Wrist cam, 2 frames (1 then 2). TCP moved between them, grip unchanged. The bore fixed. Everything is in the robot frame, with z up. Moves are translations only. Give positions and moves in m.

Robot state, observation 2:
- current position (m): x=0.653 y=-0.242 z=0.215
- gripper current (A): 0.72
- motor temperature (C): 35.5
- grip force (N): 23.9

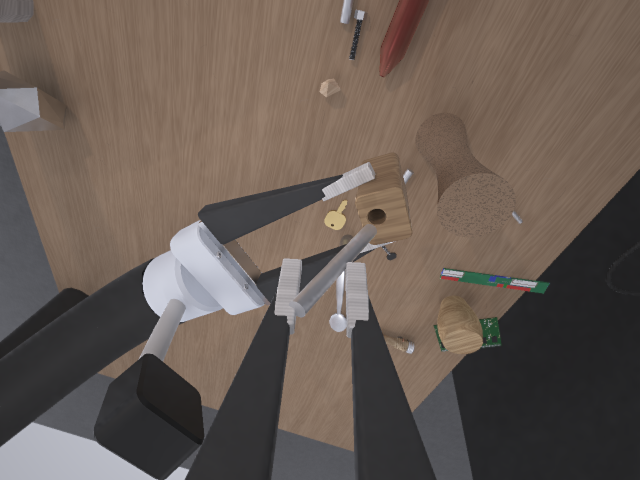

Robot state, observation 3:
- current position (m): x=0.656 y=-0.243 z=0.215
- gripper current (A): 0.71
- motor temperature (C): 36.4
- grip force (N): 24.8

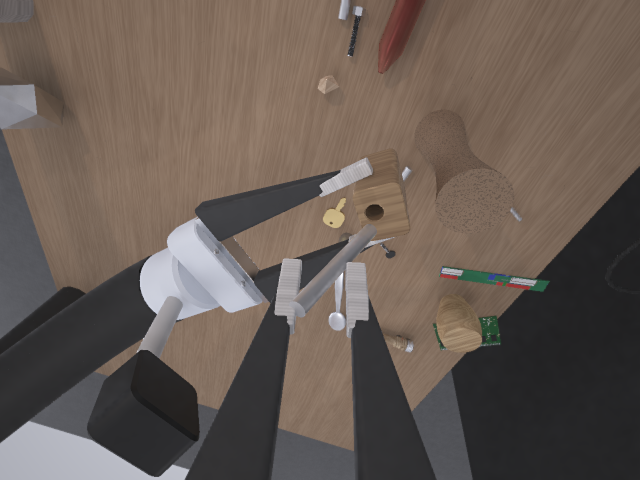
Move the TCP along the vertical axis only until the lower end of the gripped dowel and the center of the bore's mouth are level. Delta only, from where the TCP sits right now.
x=0.000 y=0.000 z=-0.010
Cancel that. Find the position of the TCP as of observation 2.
x=0.653 y=-0.242 z=0.215
